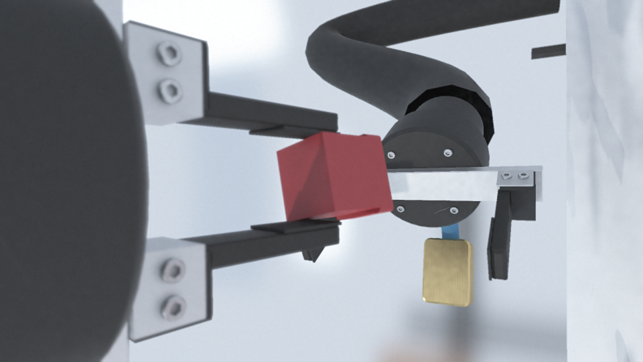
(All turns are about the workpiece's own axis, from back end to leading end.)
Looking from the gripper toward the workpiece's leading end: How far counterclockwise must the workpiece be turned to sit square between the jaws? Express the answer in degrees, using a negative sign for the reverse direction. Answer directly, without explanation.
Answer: -12
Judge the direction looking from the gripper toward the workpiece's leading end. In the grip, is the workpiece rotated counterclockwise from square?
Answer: Yes
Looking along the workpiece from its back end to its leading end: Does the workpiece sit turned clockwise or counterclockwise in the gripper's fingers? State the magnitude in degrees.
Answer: Counterclockwise, 12 deg
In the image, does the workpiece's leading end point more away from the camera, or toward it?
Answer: Away
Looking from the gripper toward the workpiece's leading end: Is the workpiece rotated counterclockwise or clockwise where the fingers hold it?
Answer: Counterclockwise
